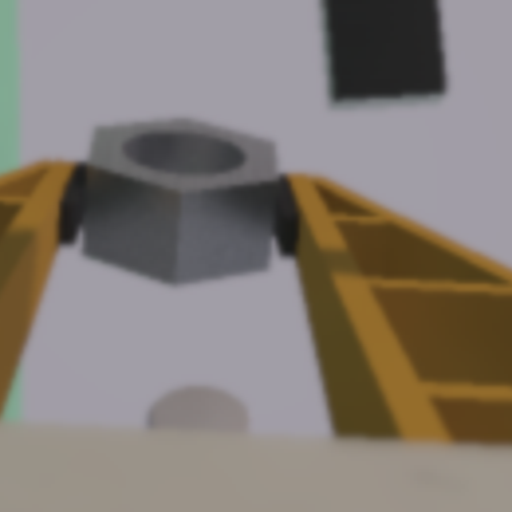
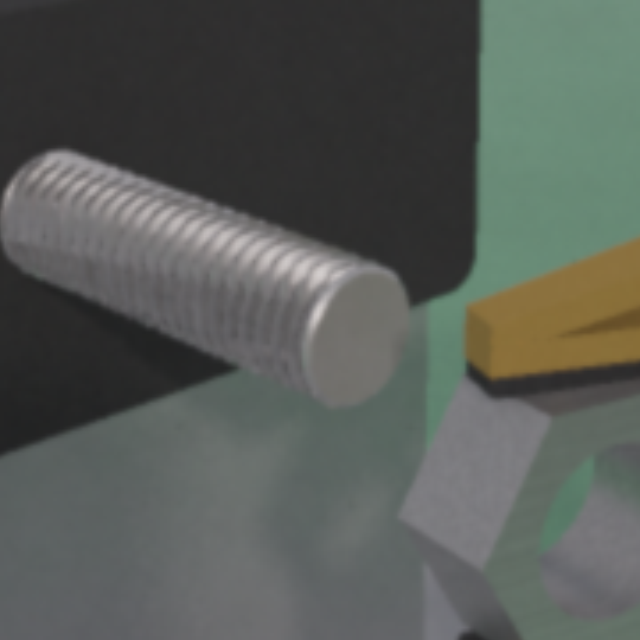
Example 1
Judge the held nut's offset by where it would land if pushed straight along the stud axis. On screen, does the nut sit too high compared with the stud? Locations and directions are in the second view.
No
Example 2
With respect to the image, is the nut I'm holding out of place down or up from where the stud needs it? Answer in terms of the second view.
down
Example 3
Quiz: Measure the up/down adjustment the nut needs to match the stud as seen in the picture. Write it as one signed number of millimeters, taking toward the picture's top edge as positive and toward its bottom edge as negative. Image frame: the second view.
+5.1 mm
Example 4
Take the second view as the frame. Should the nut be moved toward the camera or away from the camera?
away from the camera
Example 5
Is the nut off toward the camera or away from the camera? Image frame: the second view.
toward the camera
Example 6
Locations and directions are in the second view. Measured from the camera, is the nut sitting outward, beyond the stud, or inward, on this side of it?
Inward
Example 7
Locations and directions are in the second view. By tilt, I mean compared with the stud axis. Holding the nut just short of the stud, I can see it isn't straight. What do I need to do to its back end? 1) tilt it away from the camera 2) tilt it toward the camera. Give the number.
1
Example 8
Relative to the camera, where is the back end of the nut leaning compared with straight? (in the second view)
Toward the camera
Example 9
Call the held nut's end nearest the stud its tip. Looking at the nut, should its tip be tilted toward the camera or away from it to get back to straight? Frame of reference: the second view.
toward
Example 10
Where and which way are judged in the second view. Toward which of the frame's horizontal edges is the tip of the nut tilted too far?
Toward the top edge
